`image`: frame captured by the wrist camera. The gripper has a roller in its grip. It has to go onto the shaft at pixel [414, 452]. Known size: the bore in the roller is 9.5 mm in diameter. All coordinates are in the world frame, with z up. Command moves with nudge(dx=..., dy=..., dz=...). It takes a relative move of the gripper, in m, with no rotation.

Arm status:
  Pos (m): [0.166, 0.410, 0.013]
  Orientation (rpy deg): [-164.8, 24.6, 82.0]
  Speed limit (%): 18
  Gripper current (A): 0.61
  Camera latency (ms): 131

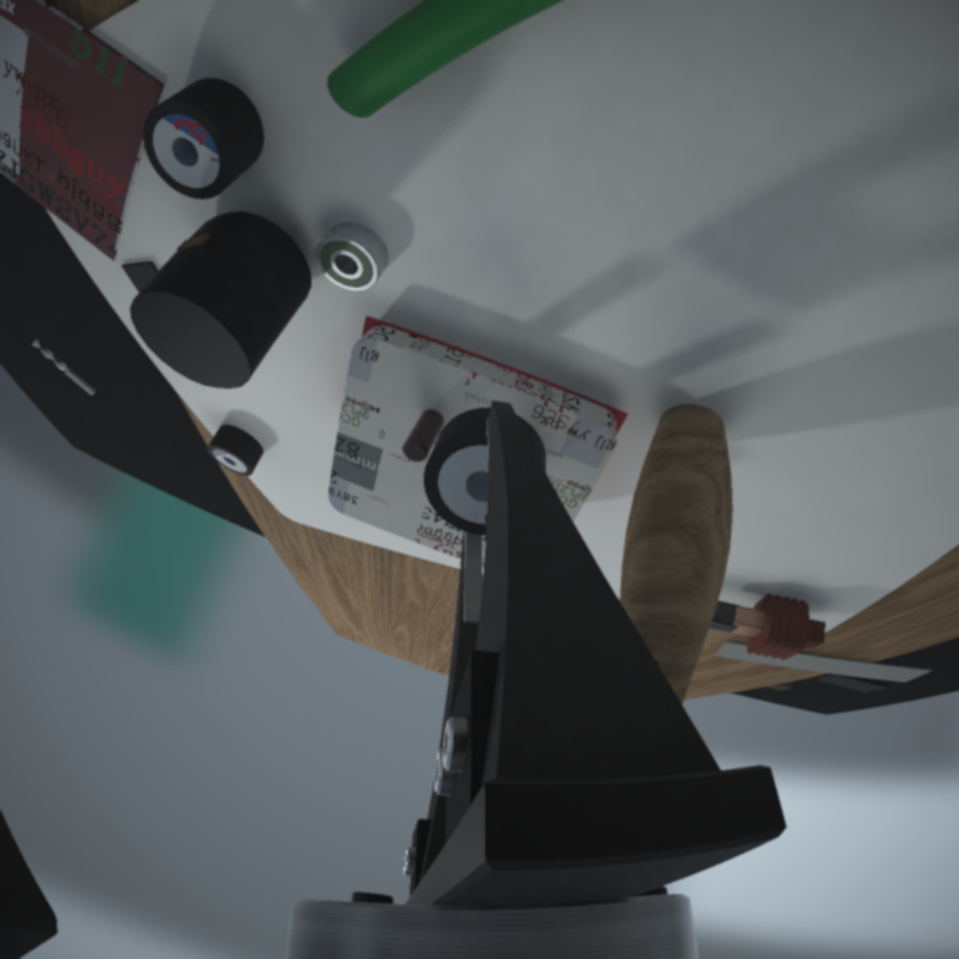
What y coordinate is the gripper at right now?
0.410
